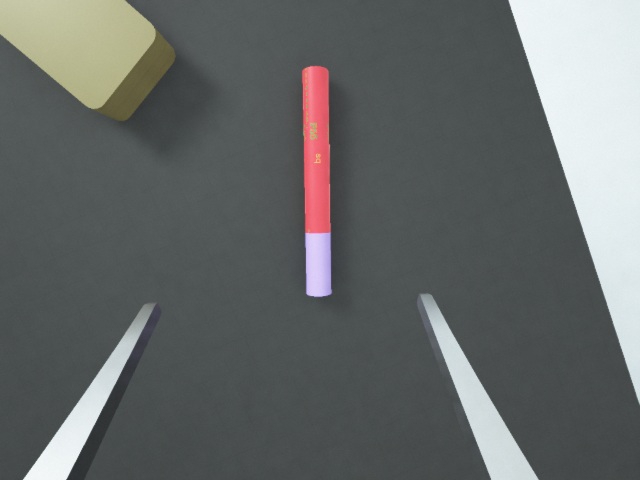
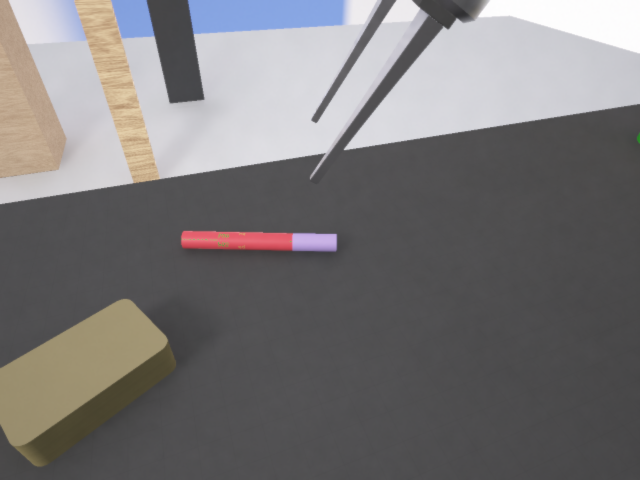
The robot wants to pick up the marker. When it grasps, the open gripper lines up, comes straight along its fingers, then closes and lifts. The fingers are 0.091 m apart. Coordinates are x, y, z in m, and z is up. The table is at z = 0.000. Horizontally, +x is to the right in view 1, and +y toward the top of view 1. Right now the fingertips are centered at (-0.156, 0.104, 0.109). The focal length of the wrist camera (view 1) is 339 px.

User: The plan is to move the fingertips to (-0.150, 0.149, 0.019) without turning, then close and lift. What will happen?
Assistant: The fingers miss it, and close on air.

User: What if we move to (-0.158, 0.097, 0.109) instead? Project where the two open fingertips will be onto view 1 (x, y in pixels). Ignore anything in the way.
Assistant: (154, 326) and (411, 317)
